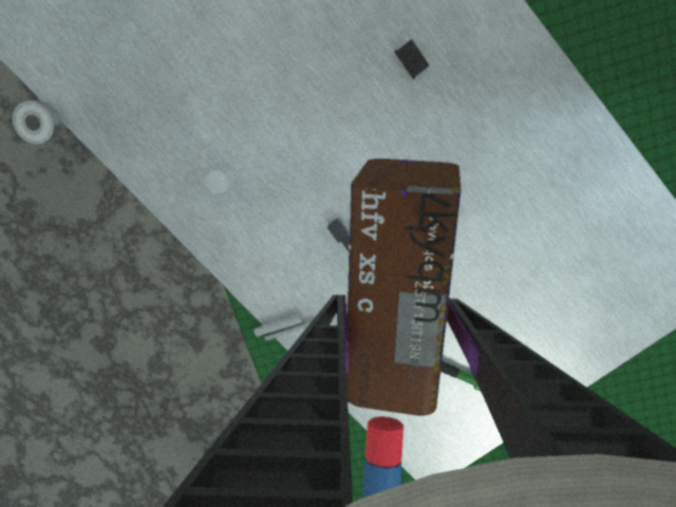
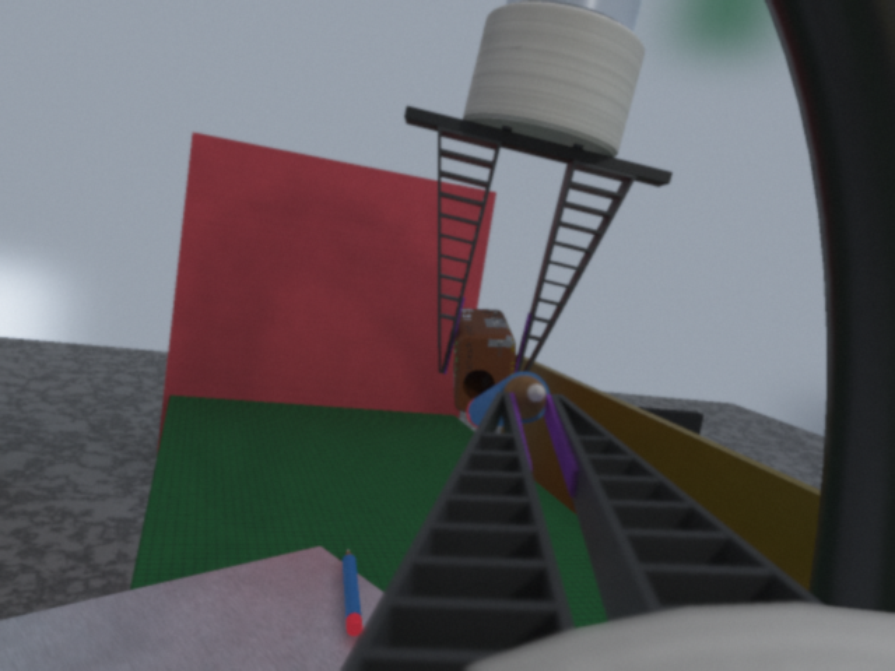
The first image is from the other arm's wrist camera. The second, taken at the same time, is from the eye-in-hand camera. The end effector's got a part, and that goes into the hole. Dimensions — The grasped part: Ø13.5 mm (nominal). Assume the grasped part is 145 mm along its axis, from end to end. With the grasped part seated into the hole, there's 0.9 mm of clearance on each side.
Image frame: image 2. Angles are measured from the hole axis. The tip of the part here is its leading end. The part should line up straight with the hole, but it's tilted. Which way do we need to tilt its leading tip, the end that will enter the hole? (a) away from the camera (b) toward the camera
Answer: b

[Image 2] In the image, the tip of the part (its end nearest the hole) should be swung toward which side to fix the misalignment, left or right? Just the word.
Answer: right

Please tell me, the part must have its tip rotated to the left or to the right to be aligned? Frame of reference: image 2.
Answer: To the right.

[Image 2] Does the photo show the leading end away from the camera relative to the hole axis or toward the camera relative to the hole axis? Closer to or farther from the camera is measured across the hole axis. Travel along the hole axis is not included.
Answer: away
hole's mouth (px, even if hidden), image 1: x=388, y=368
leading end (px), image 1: x=385, y=421
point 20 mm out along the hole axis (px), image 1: x=385, y=415
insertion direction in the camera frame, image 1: [0.02, -0.93, -0.37]
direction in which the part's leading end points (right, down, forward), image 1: [0.06, -1.00, -0.02]
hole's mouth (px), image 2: x=478, y=385
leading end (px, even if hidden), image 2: x=481, y=412
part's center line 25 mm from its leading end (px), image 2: x=487, y=410
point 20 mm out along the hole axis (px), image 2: x=480, y=397
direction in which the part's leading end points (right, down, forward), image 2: [-0.04, 0.15, 0.99]
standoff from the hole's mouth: 26.5 mm
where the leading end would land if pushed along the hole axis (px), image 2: x=478, y=394
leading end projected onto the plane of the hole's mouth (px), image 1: x=389, y=360

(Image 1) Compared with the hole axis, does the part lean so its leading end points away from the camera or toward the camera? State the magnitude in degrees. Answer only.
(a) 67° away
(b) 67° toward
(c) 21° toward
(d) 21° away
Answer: d

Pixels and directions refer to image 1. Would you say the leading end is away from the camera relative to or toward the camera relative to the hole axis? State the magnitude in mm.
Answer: 4.8 mm away

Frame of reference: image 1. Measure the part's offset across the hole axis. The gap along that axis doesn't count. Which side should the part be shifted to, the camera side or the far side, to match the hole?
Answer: The camera side, 4.8 mm.
